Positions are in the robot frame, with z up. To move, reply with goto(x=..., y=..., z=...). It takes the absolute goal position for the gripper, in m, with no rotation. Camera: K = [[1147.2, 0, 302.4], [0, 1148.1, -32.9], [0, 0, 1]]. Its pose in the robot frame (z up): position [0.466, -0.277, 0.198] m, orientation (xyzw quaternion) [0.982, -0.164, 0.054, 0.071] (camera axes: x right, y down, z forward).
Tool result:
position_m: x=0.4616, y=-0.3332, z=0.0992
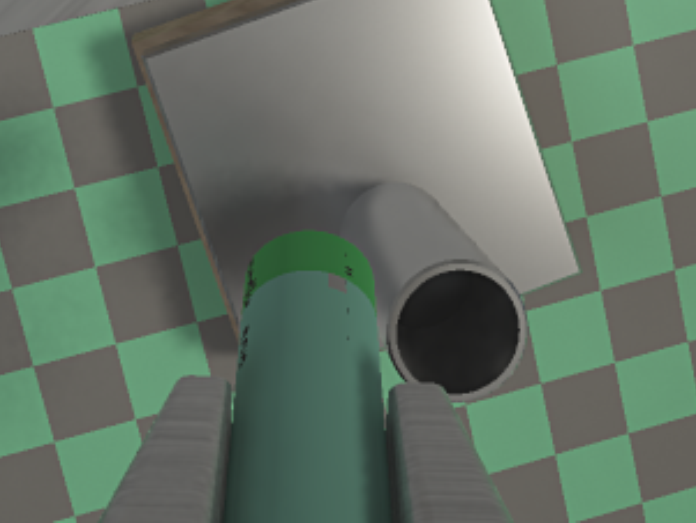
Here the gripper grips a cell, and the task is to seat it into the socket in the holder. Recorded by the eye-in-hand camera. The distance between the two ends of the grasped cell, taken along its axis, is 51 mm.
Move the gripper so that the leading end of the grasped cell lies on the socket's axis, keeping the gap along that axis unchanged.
goto(x=0.4767, y=-0.3491, z=0.1007)
